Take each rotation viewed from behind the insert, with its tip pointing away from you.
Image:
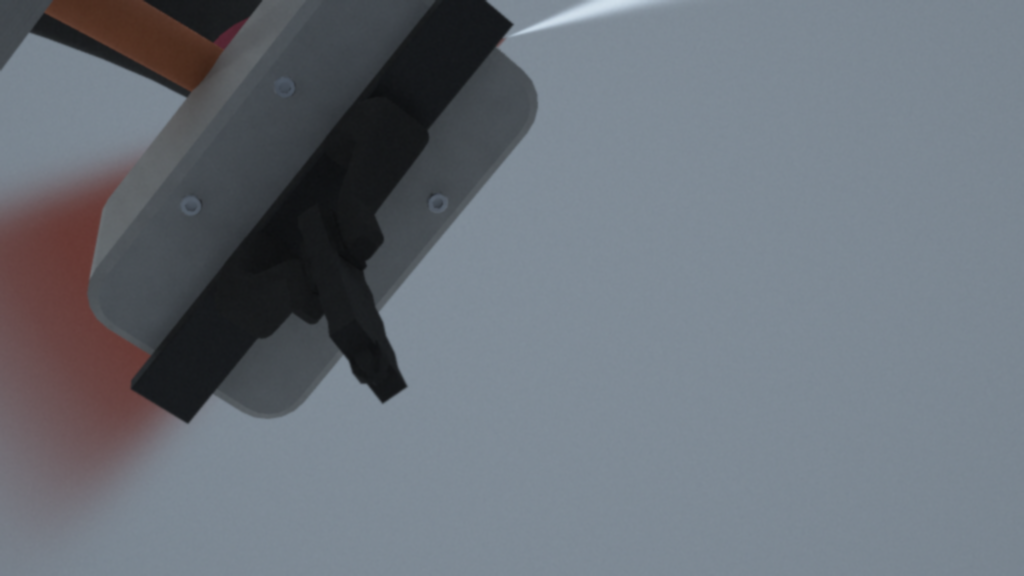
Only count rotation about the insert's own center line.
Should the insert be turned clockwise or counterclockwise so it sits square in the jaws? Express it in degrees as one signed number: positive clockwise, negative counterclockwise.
17
